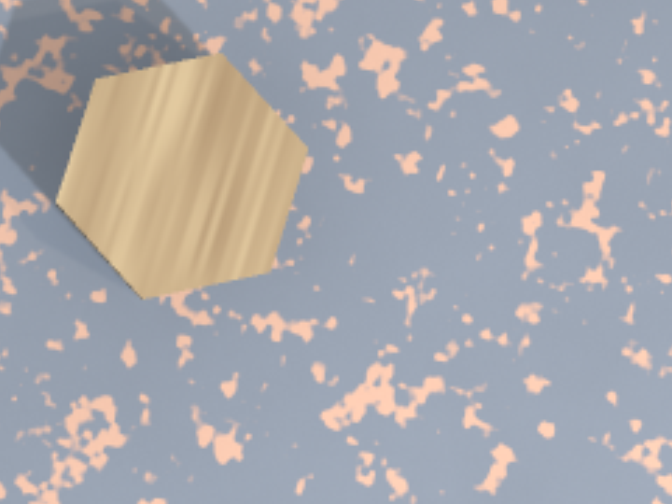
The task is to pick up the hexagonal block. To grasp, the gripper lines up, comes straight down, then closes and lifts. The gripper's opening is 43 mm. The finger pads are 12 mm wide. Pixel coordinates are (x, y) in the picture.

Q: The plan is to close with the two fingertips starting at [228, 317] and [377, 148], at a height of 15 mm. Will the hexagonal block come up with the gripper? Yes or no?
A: No
